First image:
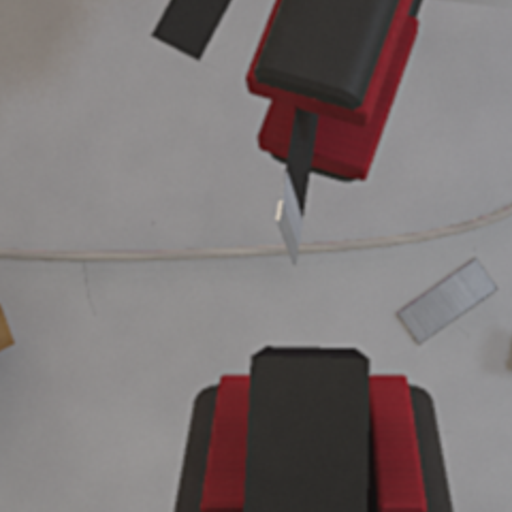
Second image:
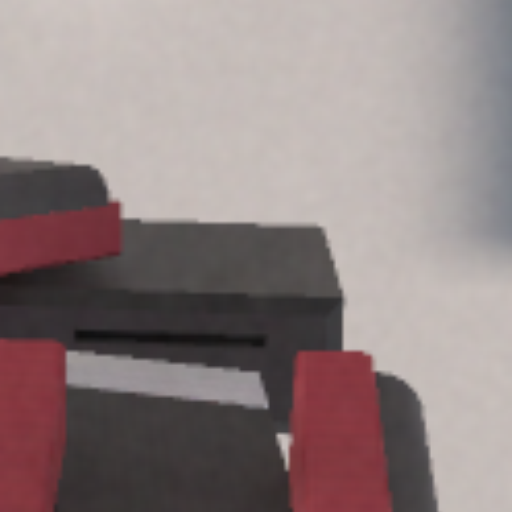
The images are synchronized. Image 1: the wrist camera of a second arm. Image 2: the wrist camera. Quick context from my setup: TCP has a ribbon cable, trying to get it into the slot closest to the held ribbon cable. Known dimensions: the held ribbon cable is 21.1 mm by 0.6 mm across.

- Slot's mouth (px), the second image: (170, 338)
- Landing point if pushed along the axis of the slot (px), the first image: (279, 413)
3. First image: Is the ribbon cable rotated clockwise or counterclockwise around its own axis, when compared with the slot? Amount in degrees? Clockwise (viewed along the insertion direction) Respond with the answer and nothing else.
Clockwise, 6°
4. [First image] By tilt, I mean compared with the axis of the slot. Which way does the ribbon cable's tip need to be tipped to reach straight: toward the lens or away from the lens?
Away from the lens, by 5°.
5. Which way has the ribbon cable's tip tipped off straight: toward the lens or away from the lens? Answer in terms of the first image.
Toward the lens, by 5°.
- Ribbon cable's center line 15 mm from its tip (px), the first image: (297, 174)
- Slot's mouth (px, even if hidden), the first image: (305, 415)
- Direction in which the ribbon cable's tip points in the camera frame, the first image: [-0.14, 0.93, -0.34]
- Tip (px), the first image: (286, 244)
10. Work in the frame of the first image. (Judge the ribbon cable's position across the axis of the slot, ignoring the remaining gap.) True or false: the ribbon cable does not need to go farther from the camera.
False
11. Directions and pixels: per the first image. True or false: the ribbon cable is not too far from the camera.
True
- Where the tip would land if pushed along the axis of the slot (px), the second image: (161, 299)
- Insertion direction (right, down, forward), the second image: [0.02, -0.18, 0.98]
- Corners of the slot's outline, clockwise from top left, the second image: (76, 330), (265, 337), (264, 346), (76, 340)
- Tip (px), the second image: (154, 363)
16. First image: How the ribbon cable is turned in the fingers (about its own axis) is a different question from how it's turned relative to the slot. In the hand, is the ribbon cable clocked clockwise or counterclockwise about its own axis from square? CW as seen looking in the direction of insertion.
Clockwise
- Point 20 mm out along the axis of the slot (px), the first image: (308, 311)
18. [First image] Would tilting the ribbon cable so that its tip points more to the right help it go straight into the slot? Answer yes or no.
yes
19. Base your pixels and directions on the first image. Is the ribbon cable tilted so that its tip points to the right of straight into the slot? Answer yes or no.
no
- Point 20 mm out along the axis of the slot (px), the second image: (166, 378)
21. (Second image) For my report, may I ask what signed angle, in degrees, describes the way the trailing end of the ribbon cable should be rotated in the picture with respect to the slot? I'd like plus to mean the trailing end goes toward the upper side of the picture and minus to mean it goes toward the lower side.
+6°
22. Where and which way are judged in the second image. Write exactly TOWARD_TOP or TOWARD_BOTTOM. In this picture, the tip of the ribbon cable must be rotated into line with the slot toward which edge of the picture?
TOWARD_BOTTOM
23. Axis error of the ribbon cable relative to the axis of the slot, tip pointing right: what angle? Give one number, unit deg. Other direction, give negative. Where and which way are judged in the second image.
-5
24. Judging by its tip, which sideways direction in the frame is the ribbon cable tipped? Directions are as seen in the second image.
Left
